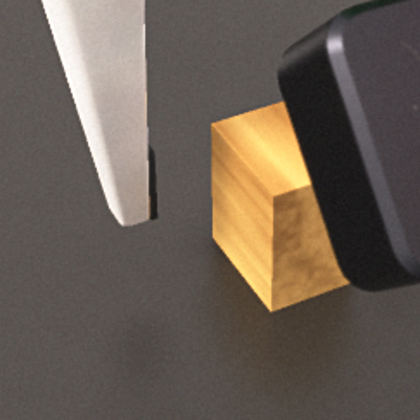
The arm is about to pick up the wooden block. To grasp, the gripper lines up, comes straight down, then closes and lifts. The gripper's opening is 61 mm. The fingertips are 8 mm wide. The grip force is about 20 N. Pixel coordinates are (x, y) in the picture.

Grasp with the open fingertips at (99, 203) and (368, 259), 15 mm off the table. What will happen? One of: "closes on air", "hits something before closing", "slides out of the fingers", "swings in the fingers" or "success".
slides out of the fingers
